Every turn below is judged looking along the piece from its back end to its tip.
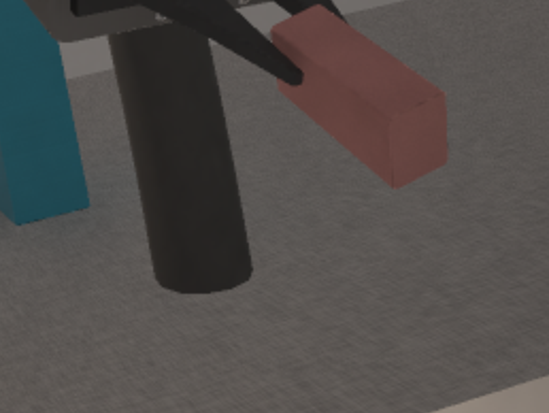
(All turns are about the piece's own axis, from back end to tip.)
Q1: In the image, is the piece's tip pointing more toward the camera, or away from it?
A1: Toward
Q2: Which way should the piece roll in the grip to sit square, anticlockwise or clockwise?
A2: Anticlockwise
